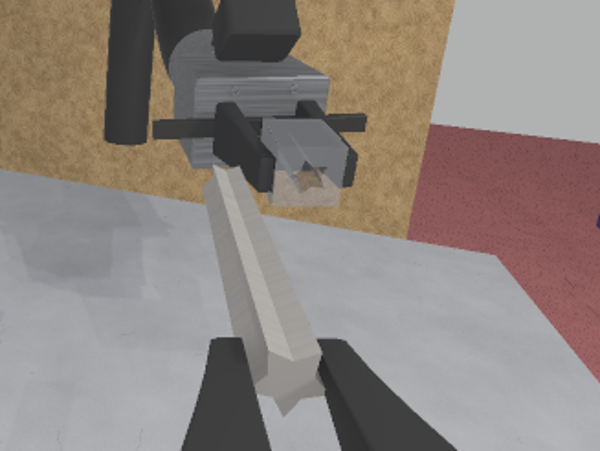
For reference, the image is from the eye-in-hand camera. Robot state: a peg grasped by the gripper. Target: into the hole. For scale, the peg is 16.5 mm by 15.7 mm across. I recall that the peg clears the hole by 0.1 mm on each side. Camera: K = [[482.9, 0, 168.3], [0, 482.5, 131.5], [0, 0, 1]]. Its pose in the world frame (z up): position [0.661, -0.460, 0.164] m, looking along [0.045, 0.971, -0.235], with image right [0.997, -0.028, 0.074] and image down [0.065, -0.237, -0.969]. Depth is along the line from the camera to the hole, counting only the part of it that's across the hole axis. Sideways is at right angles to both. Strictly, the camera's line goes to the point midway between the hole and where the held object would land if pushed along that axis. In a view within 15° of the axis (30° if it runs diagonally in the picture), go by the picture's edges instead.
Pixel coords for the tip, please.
(224, 182)

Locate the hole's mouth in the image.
(309, 177)

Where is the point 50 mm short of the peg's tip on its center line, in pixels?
(246, 249)

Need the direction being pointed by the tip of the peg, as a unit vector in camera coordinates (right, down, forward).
[-0.02, -0.29, 0.96]

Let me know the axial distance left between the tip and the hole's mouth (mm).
21.5 mm

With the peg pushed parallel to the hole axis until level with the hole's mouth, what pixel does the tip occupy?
(217, 158)

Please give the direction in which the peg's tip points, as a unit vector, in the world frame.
[0.01, 1.00, 0.05]

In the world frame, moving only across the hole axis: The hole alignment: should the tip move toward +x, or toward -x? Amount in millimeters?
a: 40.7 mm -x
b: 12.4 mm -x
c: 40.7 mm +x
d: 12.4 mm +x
c

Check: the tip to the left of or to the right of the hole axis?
left

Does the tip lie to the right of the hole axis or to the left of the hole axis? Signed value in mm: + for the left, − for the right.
32.0

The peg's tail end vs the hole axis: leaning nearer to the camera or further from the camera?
nearer

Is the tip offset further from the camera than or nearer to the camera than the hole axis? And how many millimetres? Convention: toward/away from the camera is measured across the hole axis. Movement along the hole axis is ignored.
nearer, 25.9 mm

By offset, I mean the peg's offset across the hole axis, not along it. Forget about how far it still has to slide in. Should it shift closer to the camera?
No

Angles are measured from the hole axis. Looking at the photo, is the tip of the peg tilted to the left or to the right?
To the left.

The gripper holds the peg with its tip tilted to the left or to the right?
The tip is tilted to the left.

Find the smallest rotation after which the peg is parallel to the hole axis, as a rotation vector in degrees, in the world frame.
[5, 0, 0]

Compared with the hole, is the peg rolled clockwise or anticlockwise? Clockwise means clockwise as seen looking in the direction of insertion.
anticlockwise

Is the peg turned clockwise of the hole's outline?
No.

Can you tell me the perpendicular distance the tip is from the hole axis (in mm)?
41.2 mm
